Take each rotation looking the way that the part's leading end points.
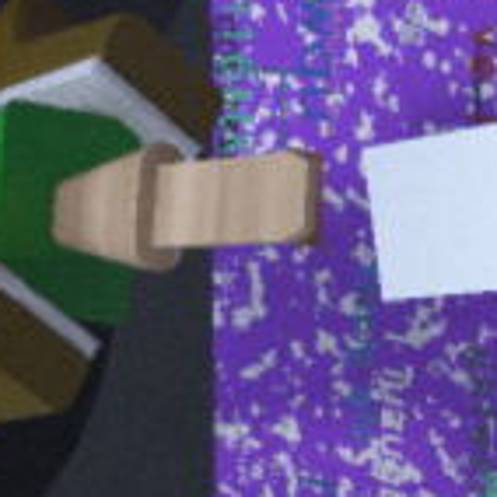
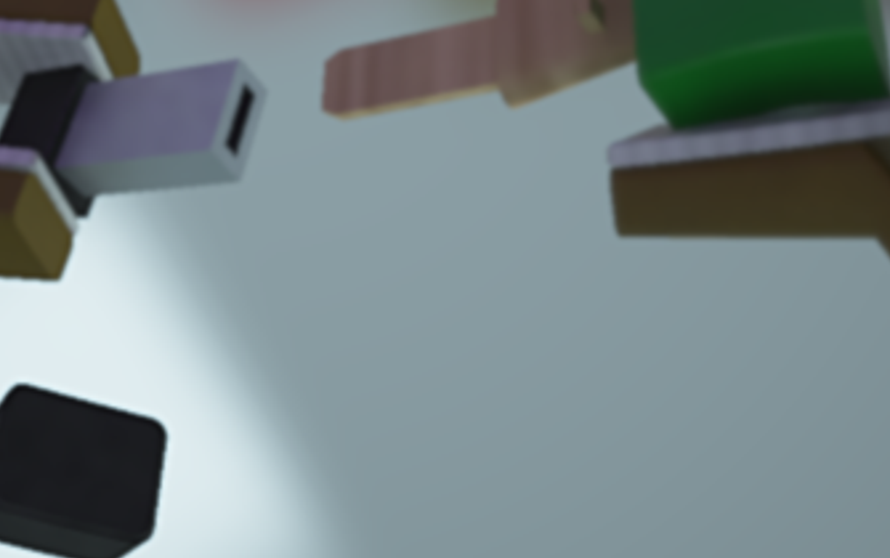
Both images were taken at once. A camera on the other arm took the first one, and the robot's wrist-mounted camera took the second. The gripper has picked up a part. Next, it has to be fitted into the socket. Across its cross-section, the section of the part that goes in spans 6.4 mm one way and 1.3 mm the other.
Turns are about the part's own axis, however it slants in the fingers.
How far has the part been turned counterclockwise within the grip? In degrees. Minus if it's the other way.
-29
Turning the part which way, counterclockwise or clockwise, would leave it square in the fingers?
counterclockwise
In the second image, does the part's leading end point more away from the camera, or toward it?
away
